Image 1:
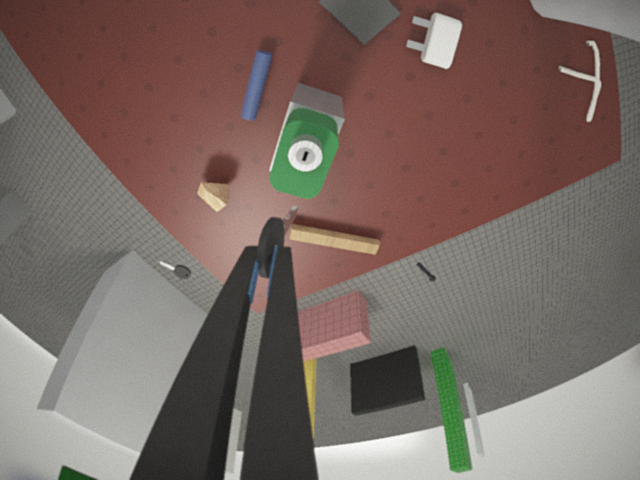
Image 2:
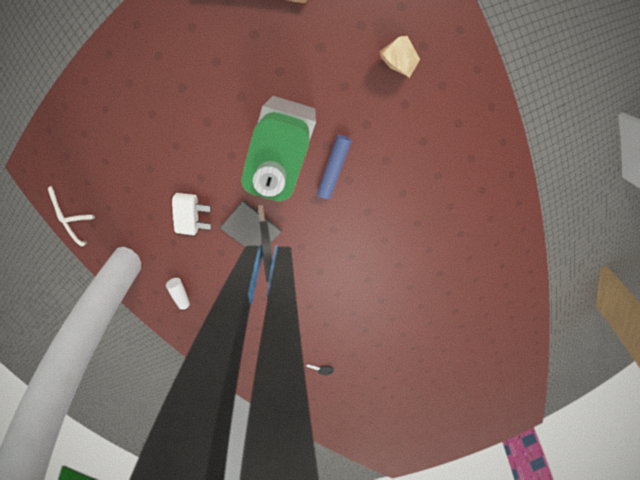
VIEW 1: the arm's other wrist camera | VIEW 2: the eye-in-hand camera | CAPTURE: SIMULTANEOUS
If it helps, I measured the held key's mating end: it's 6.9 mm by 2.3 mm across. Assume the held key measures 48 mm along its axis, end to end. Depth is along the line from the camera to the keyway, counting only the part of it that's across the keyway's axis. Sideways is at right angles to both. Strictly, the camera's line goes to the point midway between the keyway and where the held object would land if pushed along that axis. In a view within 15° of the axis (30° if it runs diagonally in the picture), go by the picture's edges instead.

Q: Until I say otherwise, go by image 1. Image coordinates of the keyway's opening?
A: x=305, y=156
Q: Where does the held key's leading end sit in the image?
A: x=295, y=207
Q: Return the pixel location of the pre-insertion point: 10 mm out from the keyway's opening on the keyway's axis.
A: x=304, y=163
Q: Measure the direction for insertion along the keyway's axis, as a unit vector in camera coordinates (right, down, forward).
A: [0.02, -0.65, 0.76]
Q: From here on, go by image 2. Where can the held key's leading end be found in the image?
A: x=260, y=208
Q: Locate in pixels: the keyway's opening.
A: x=268, y=181
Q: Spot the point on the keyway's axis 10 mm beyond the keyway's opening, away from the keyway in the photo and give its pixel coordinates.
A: x=266, y=187
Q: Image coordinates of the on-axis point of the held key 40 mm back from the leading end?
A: x=267, y=258
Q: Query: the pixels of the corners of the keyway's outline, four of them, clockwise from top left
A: x=268, y=176, x=272, y=177, x=269, y=187, x=265, y=186
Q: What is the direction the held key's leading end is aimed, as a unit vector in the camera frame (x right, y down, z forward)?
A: [-0.22, -0.60, 0.77]
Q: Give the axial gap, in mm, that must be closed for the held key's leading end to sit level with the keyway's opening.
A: 50.0 mm
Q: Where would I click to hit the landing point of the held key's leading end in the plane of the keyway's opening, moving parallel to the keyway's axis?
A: x=271, y=173
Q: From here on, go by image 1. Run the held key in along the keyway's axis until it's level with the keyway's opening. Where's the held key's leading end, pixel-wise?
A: x=302, y=164
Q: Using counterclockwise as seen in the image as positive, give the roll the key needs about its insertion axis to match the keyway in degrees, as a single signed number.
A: -17.3
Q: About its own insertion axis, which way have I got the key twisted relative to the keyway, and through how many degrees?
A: Counterclockwise, through 17.3 degrees.
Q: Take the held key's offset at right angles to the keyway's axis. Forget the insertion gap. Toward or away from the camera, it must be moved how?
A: Toward the camera
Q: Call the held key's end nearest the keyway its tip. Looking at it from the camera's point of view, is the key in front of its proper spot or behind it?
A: behind
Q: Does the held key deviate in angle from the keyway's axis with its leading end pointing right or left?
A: right
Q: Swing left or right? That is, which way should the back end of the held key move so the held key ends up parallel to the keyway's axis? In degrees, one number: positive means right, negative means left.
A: 12.2
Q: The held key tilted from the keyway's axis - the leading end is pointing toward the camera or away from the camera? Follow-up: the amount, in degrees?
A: away, 3.7 degrees
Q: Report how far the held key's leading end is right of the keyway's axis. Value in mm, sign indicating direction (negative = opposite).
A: -1.2
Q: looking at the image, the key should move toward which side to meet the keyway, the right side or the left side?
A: the right side
